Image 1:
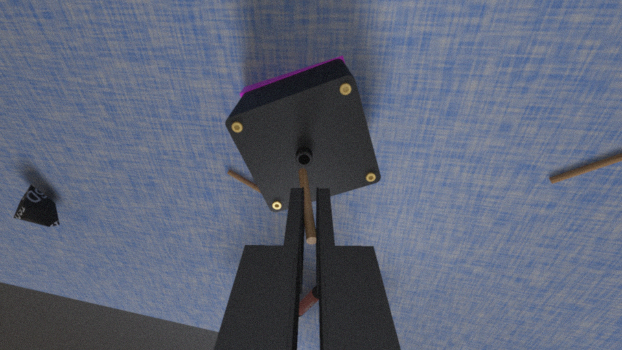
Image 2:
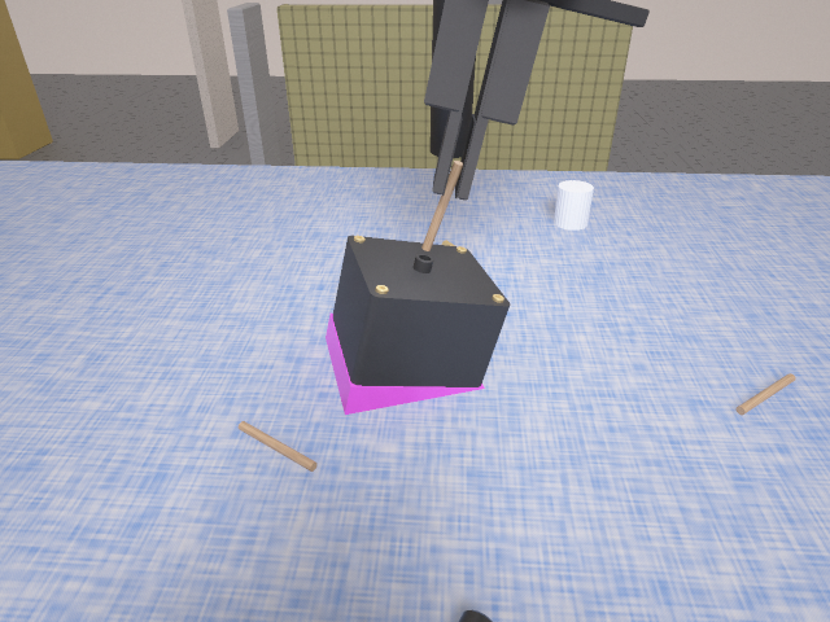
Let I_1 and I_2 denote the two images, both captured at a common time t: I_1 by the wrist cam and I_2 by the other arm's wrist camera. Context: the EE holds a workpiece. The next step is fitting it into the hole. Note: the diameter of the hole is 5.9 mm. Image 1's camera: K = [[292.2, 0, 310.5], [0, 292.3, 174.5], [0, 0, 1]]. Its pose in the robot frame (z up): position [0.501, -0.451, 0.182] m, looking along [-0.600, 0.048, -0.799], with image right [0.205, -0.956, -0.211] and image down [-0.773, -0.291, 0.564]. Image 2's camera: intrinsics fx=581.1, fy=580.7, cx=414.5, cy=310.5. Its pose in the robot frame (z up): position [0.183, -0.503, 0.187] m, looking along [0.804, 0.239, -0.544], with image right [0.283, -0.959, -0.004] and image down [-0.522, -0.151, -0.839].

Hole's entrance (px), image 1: (304, 159)
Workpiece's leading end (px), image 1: (302, 171)
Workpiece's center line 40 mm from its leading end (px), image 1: (310, 233)
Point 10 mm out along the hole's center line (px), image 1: (304, 169)
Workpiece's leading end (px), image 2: (426, 248)
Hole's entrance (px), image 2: (424, 257)
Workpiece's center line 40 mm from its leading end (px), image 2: (456, 170)
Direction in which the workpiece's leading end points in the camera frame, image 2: [-0.30, 0.76, 0.58]
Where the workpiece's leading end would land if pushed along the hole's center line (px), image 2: (423, 260)
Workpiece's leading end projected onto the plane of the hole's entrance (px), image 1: (302, 165)
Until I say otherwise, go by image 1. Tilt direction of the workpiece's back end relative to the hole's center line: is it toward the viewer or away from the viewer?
Away
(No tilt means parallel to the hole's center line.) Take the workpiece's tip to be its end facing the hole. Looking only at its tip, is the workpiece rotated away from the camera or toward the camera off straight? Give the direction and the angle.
Toward the camera, 7°
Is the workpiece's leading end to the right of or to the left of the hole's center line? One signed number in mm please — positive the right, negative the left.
-0.7
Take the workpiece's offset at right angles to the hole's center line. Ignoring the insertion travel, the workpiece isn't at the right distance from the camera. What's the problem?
It's too far from the camera.
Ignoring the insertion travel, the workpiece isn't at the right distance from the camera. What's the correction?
Bring it closer to the camera.
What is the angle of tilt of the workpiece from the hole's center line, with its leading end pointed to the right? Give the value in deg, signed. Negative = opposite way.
-5
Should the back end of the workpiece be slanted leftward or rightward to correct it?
It should be slanted leftward.
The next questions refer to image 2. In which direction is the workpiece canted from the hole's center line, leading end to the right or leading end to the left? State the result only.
Left
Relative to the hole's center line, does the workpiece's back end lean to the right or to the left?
Right
